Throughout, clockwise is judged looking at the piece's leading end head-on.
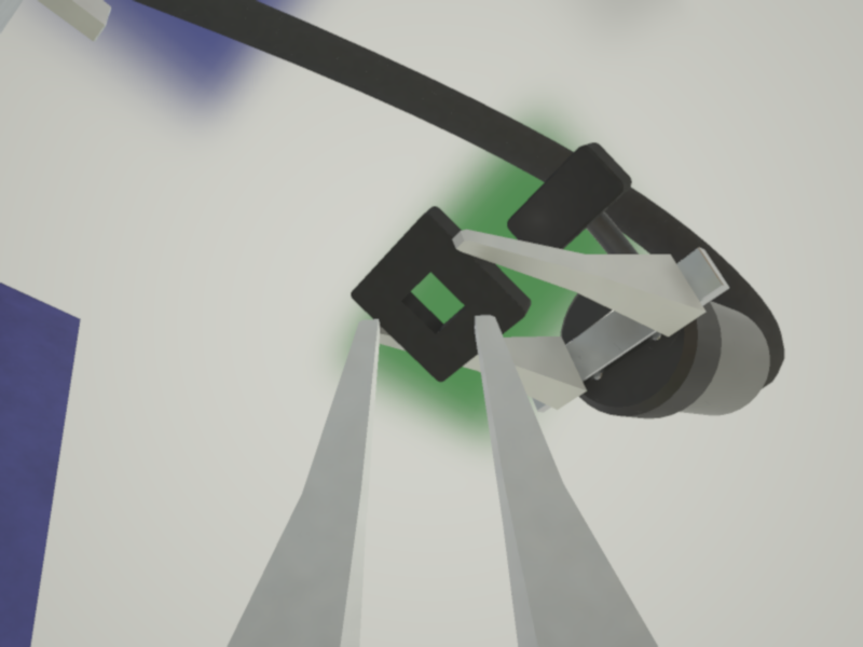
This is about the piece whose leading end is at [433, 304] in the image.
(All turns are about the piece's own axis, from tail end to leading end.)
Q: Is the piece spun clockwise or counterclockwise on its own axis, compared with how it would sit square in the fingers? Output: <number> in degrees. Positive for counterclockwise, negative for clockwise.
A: 0
